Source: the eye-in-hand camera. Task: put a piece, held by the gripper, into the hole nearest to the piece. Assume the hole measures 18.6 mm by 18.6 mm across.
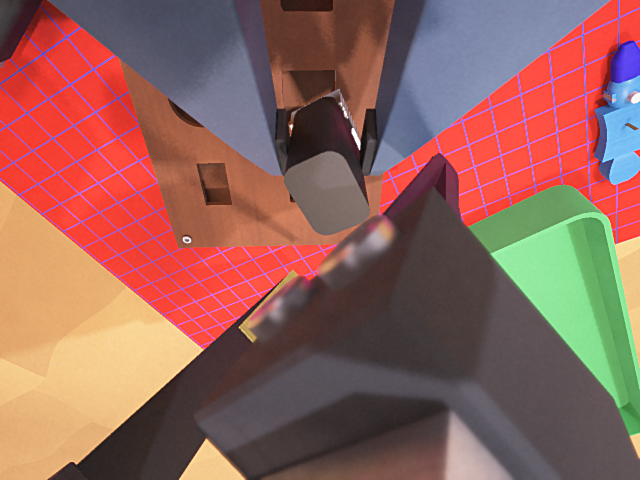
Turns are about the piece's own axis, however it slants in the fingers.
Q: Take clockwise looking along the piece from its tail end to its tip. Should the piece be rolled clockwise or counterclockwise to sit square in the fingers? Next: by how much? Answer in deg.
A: 26° clockwise

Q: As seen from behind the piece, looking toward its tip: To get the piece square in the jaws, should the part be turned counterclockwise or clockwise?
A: clockwise

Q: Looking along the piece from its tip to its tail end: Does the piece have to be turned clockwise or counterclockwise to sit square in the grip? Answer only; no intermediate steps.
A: counterclockwise
